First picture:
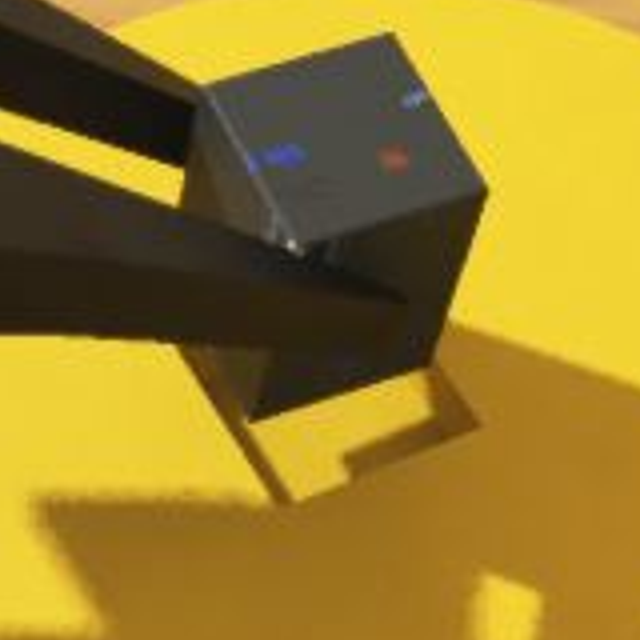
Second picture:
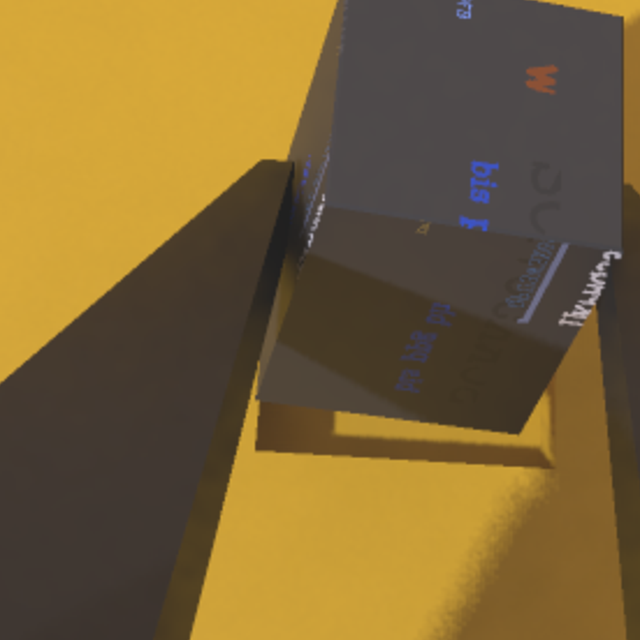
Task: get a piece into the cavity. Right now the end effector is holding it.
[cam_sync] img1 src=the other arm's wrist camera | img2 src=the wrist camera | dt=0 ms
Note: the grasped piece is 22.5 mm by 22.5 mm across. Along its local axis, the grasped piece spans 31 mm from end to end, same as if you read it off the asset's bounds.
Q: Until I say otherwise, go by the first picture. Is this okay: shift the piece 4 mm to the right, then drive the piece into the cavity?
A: No. Swing the piece's back end 6° to the left and 3° away from the viewer, pivoting on its lower end. Then make that move, and guide it straight in.
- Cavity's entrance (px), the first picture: [326, 384]
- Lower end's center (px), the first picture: [297, 319]
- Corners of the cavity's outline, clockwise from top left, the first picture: [172, 343], [372, 267], [483, 427], [277, 508]
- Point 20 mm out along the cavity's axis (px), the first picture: [338, 268]
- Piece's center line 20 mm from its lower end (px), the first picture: [327, 205]
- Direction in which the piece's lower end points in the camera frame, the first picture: [-0.11, 0.45, 0.89]
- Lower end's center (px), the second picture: [397, 303]
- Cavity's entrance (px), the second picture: [413, 324]
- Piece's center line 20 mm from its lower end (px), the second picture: [449, 181]
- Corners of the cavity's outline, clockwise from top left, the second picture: [279, 187], [557, 210], [554, 469], [254, 451]
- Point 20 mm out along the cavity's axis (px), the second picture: [440, 222]
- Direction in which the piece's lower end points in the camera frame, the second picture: [-0.31, 0.59, 0.75]
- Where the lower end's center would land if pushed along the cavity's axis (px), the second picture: [385, 354]
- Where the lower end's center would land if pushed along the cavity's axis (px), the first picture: [292, 379]
